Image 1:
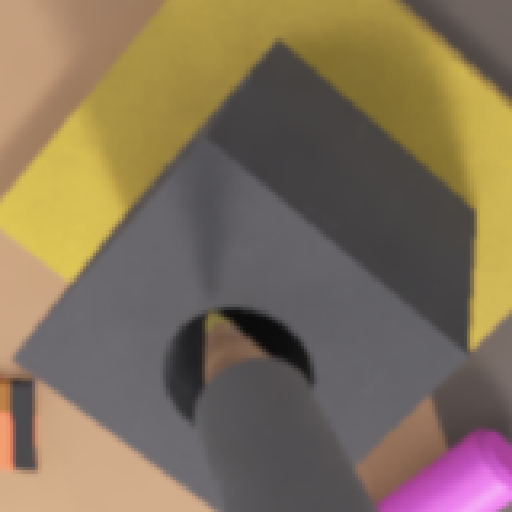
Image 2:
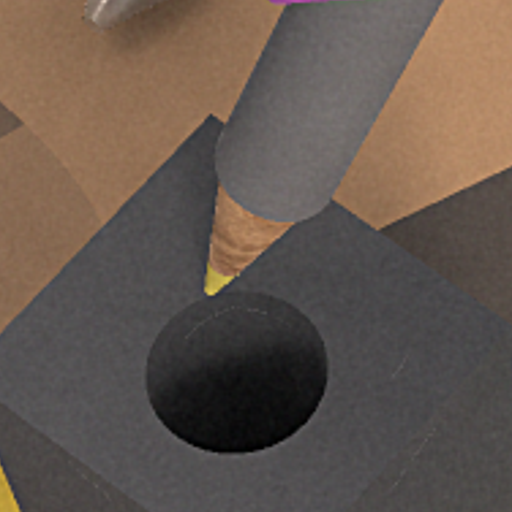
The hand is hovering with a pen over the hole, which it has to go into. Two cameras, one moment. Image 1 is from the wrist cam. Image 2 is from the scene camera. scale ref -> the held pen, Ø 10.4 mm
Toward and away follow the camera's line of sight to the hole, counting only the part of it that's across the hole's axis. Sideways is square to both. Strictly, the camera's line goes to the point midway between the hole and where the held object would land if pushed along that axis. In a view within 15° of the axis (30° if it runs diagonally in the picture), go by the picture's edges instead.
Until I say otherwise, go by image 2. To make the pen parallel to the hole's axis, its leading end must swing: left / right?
Right
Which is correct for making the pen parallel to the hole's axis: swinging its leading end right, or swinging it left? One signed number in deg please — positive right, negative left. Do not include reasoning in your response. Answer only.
21
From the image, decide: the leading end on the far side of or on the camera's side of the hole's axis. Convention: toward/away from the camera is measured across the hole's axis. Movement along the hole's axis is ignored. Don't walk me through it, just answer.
Far side
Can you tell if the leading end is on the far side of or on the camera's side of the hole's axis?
Far side
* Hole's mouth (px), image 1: (238, 376)
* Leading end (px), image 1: (212, 316)
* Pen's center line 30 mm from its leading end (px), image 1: (275, 458)
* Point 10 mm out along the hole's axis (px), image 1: (219, 424)
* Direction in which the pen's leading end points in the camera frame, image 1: [-0.35, -0.34, 0.87]
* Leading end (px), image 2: (210, 289)
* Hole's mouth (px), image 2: (236, 371)
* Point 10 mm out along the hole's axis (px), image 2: (222, 319)
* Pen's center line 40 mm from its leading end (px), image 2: (338, 51)
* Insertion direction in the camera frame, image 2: [-0.01, 0.39, 0.92]
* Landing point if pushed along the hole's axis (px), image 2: (212, 297)
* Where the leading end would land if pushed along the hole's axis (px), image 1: (215, 310)
